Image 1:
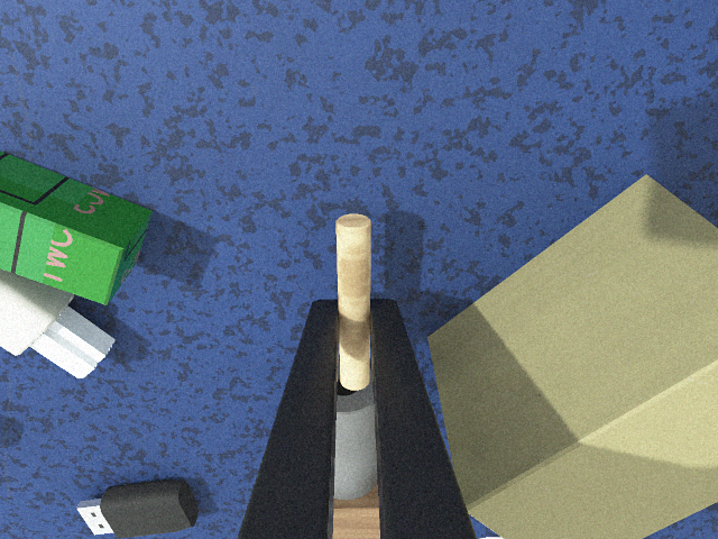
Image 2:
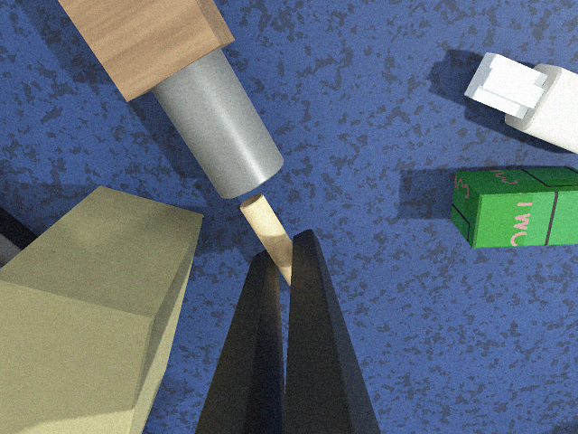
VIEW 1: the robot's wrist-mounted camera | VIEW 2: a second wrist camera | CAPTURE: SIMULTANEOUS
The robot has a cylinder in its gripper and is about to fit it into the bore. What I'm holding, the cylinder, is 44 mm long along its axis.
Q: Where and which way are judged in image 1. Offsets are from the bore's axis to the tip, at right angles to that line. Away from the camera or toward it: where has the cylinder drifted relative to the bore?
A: Toward it

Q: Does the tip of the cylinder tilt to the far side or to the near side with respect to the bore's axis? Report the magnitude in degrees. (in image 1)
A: 0 deg

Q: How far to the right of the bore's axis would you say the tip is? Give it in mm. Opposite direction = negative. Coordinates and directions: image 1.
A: 2.8
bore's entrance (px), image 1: [344, 385]
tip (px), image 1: [355, 381]
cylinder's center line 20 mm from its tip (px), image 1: [354, 315]
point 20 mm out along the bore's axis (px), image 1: [342, 322]
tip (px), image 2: [250, 200]
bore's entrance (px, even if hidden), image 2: [252, 178]
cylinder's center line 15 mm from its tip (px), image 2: [277, 243]
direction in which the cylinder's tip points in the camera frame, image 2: [-0.48, -0.80, -0.35]
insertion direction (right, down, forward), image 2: [-0.48, -0.80, -0.35]
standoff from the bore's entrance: 4.2 mm
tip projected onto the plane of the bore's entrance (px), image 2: [242, 187]
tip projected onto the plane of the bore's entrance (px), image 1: [355, 393]

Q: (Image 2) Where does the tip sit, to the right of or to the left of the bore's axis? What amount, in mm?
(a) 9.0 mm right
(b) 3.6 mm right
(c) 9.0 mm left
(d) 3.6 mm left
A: d
